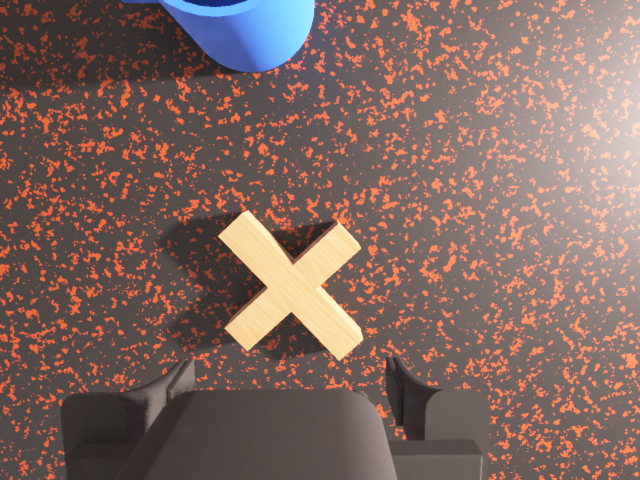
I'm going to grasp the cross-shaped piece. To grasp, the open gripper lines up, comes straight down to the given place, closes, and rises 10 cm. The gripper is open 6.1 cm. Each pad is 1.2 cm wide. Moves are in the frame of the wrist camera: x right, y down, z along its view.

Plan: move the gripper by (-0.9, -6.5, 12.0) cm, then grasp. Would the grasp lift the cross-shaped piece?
No

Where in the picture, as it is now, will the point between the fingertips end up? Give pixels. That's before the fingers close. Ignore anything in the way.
(289, 203)

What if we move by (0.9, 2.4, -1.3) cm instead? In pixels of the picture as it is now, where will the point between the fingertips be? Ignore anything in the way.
(319, 471)

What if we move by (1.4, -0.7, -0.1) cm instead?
(333, 352)

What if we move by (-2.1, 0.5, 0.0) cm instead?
(225, 390)
